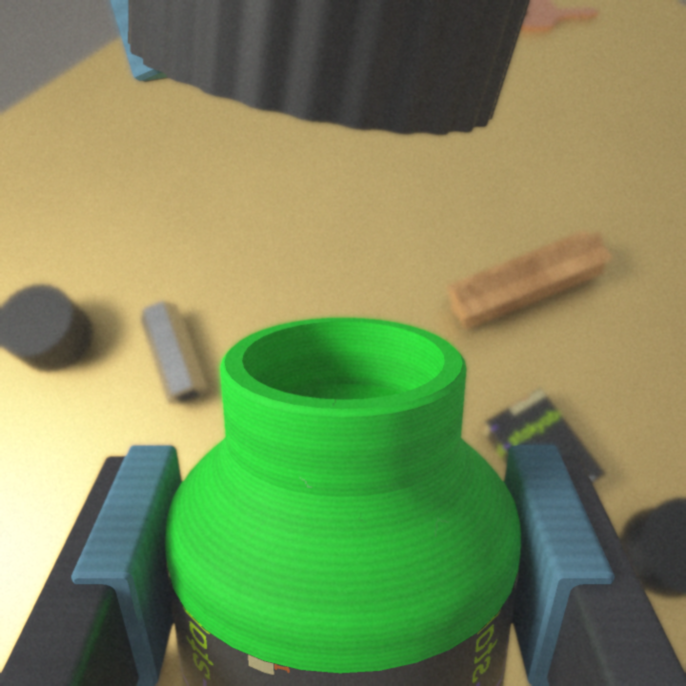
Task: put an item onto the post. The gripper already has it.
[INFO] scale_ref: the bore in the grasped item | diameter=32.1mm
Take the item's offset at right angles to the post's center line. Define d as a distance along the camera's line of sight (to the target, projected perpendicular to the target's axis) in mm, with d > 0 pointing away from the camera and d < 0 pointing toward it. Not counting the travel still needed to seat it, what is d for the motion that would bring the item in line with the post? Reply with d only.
2.3

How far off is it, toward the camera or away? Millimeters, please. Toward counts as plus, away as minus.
+2.3 mm

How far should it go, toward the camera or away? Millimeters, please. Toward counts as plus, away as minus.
-2.3 mm

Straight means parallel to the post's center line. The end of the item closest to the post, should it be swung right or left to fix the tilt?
It should be swung right.

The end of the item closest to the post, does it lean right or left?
It leans left.

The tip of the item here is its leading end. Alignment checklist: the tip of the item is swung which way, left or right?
left

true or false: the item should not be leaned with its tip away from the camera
true

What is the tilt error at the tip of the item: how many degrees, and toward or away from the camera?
13° away from the camera

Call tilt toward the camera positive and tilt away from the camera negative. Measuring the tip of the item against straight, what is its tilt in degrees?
-13°

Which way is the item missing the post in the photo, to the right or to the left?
It's missing it to the left.

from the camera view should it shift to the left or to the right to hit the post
to the right

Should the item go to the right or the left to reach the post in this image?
The right
